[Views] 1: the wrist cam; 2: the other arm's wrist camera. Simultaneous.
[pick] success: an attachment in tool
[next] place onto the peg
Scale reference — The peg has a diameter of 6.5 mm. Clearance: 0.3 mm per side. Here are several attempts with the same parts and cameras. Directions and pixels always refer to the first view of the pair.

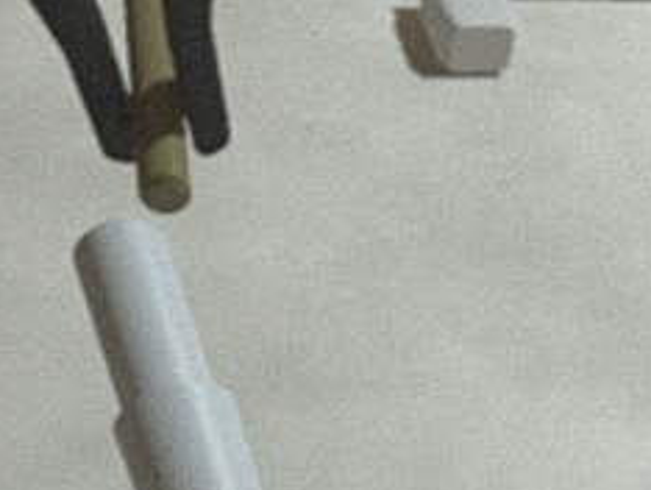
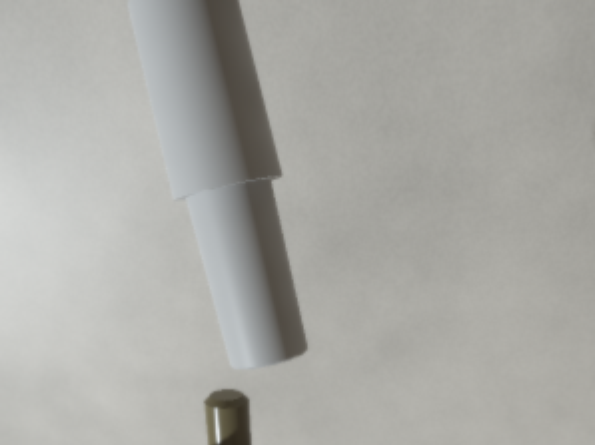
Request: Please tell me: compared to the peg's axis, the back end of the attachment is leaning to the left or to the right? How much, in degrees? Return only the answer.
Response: 13° right
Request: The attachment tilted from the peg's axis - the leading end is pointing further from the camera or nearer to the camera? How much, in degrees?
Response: 3° nearer

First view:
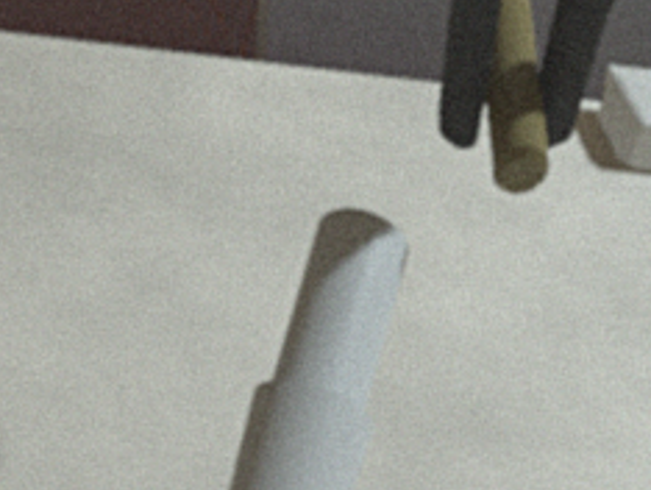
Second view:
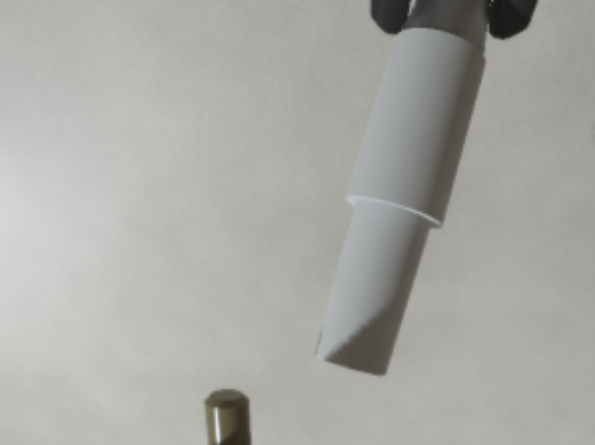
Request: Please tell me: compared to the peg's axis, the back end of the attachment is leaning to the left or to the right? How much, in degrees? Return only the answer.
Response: 18° left
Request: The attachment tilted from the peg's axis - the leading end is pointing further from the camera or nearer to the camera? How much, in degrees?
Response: 11° nearer
